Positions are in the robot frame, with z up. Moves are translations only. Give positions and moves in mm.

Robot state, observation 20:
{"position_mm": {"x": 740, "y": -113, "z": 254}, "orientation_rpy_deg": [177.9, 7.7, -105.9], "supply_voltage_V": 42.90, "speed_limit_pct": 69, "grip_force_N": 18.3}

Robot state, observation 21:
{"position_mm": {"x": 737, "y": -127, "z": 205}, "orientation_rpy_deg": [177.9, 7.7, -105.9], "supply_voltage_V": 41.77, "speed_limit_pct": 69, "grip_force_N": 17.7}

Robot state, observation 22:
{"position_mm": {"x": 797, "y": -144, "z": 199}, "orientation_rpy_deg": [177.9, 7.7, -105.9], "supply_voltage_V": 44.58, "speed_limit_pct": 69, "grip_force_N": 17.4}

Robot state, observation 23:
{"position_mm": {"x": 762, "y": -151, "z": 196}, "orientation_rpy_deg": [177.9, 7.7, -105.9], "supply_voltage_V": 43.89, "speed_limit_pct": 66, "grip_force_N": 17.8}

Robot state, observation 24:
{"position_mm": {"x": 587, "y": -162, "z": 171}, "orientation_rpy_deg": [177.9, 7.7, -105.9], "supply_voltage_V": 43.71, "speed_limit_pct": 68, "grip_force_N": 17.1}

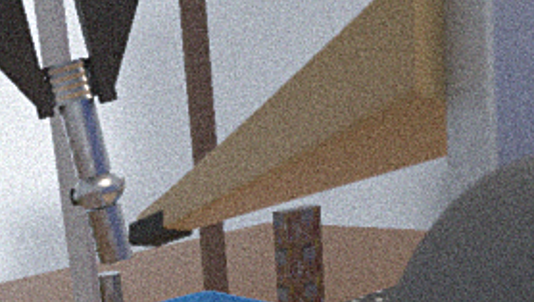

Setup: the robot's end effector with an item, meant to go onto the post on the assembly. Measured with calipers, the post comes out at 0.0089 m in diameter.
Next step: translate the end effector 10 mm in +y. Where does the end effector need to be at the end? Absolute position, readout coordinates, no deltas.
{"x": 587, "y": -152, "z": 171}
